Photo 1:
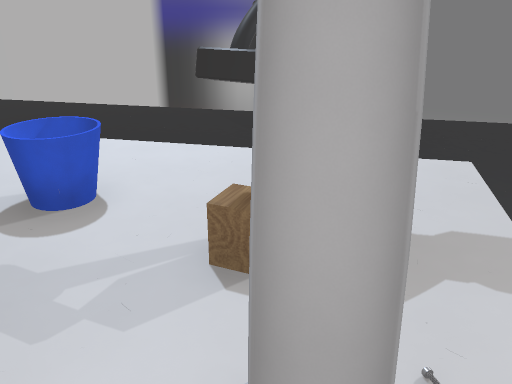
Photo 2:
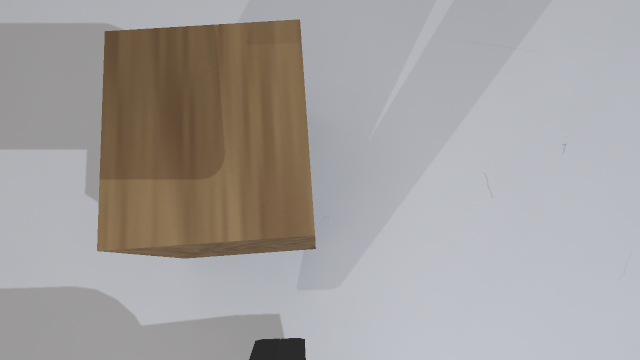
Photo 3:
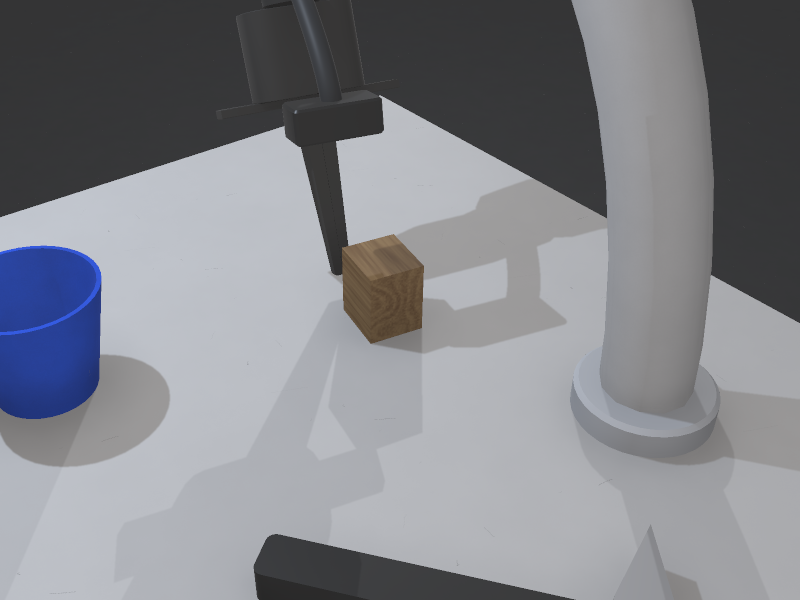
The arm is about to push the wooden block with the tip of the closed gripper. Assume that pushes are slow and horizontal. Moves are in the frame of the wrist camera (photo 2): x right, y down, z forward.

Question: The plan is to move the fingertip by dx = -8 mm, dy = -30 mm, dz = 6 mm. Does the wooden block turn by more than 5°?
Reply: No.
